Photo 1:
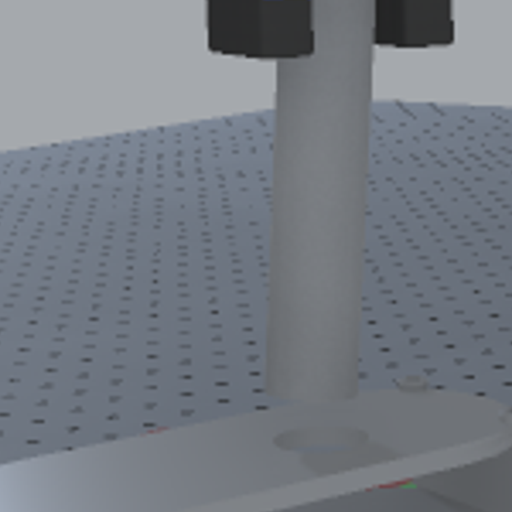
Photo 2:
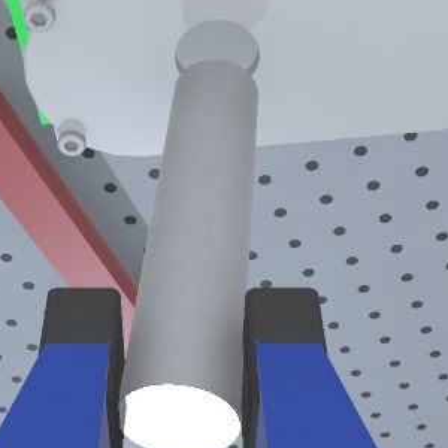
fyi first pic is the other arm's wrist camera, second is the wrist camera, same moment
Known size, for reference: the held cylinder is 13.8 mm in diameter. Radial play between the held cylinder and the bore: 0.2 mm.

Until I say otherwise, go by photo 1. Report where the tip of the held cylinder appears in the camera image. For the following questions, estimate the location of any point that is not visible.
(310, 392)
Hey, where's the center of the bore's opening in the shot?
(321, 438)
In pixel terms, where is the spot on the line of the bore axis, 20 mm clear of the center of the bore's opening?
(315, 306)
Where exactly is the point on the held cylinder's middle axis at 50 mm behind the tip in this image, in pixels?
(325, 51)
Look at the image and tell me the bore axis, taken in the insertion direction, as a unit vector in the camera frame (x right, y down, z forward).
[0.03, 0.97, 0.22]
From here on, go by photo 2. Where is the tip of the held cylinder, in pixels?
(216, 94)
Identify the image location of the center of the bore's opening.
(217, 56)
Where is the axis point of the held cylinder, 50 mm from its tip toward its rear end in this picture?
(187, 339)
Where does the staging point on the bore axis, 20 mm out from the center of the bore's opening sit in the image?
(221, 130)
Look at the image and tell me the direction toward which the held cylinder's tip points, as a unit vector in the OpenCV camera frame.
[0.10, -0.64, 0.76]
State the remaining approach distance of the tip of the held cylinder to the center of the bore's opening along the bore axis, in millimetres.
6.3 mm
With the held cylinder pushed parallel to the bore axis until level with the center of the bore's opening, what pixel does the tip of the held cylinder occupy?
(215, 72)
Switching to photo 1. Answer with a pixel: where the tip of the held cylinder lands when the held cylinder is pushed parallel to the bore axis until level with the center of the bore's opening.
(312, 433)
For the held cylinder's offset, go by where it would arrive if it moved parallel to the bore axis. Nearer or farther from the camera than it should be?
farther
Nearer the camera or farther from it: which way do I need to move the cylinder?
Nearer the camera.
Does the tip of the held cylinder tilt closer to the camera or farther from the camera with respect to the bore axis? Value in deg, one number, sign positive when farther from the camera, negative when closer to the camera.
-2.8
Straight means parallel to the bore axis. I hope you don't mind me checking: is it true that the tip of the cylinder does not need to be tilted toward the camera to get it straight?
Yes
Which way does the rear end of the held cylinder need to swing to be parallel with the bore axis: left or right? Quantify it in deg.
Left, 4.9 degrees
